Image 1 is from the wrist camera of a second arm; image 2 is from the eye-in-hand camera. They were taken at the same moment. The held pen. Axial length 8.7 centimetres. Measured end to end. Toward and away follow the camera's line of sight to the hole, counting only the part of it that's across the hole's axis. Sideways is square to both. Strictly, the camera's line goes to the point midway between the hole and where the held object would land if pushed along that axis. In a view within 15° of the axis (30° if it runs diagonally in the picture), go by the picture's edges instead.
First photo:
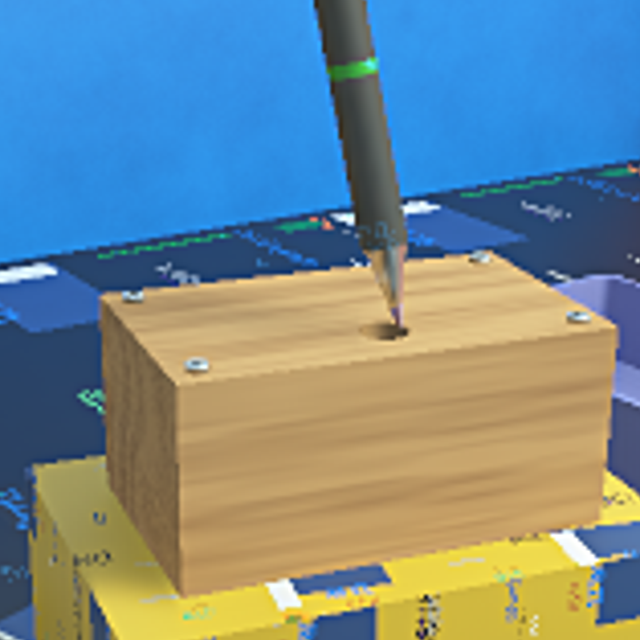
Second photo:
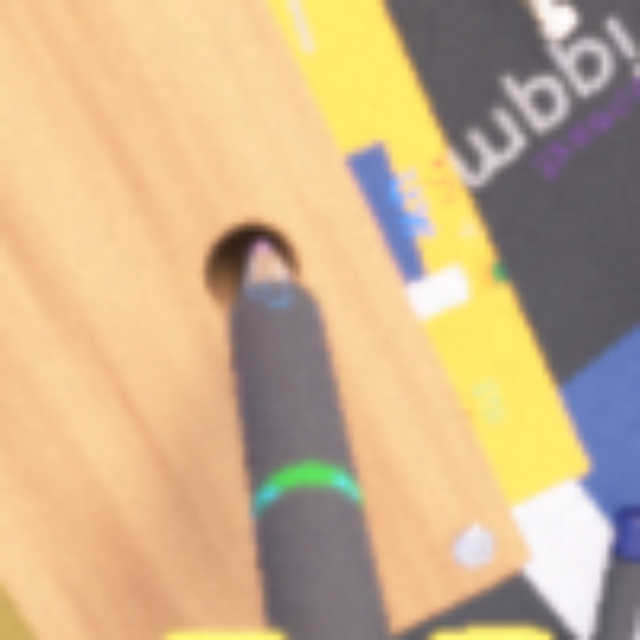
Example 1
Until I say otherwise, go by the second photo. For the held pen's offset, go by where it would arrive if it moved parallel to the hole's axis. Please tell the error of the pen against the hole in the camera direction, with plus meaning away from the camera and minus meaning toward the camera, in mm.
-2 mm

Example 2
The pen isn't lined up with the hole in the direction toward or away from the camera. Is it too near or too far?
Too near

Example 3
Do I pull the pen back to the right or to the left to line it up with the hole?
left

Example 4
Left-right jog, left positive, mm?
2 mm

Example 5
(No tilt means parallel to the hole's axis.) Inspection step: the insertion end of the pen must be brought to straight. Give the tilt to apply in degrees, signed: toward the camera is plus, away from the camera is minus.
-9.2°

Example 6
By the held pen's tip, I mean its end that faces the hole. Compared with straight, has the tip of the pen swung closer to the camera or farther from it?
closer

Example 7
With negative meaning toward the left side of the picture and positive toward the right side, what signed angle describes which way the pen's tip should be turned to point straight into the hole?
-8.6°

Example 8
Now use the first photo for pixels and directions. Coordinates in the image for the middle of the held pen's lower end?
[399, 324]

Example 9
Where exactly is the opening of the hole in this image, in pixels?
[383, 331]

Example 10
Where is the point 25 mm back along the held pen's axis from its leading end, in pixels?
[374, 192]

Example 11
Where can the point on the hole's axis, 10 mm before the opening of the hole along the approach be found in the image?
[385, 279]

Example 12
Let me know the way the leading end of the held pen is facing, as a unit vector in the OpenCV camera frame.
[0.19, 0.93, 0.30]

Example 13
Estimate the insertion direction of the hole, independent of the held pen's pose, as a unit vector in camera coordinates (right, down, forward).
[-0.01, 0.92, 0.38]

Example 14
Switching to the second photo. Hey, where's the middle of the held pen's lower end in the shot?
[261, 246]

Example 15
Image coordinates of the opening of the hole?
[251, 270]

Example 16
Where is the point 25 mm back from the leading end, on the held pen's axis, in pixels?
[284, 376]

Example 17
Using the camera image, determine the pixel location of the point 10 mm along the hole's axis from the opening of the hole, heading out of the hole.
[265, 298]

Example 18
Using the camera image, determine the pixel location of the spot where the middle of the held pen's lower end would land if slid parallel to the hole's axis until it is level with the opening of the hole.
[259, 241]

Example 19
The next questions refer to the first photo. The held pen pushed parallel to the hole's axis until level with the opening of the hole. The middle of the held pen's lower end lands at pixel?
[398, 333]

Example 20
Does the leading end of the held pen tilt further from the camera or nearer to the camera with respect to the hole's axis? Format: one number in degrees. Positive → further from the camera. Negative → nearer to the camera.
-3.9
